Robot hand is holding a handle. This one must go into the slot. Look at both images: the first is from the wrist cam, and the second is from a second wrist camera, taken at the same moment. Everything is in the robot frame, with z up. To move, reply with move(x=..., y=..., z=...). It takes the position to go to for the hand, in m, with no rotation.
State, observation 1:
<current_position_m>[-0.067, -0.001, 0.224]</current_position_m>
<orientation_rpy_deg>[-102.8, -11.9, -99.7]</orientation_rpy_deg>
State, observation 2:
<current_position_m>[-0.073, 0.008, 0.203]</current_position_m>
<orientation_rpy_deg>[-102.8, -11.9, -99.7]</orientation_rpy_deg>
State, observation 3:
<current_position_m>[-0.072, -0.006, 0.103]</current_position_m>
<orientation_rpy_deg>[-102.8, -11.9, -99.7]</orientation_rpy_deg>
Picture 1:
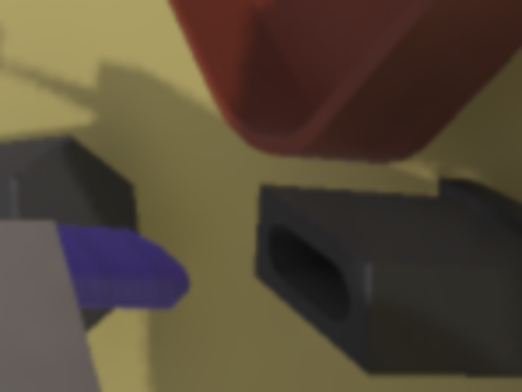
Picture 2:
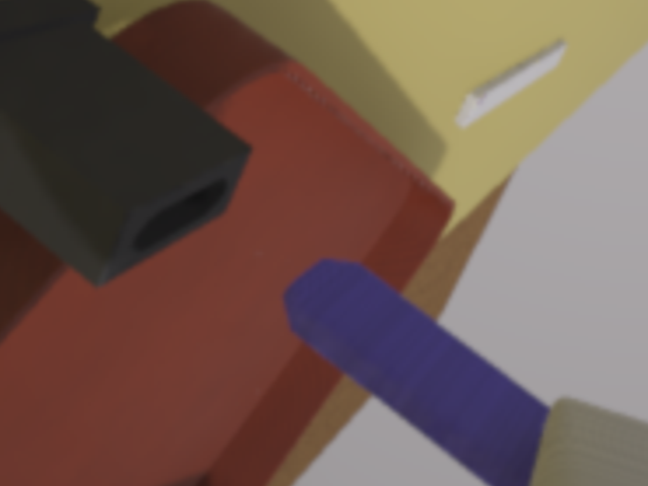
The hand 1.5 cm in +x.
move(x=-0.057, y=-0.006, z=0.103)
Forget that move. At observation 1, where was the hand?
[-0.067, -0.001, 0.224]
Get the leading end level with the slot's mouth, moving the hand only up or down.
move(x=-0.072, y=-0.006, z=0.084)
